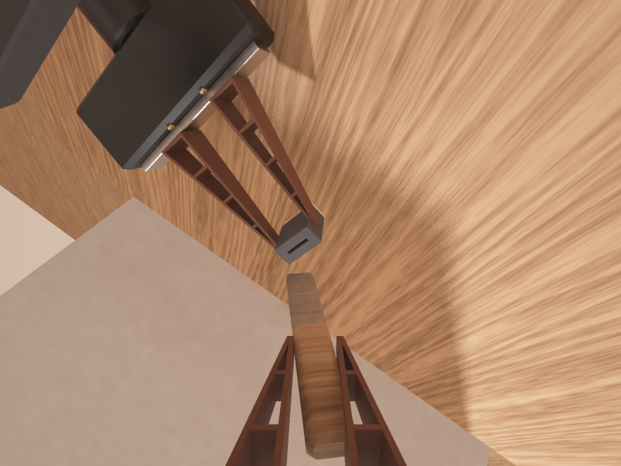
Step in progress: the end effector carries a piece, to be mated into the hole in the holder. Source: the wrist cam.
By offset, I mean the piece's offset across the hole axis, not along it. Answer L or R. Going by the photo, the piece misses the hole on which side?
R
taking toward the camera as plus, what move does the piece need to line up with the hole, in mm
-2 mm
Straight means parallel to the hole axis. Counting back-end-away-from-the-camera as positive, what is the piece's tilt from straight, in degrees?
-10.1 degrees
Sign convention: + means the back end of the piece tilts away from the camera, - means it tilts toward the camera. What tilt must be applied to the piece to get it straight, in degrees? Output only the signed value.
+10.1
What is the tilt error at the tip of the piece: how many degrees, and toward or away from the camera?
10.1° away from the camera
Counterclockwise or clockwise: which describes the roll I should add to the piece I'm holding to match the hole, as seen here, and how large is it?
Counterclockwise, 41.5°.
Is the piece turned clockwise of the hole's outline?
Yes.
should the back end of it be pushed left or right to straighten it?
left
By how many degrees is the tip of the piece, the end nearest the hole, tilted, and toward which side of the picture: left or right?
10.8° to the left
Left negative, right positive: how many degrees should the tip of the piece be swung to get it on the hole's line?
10.8°
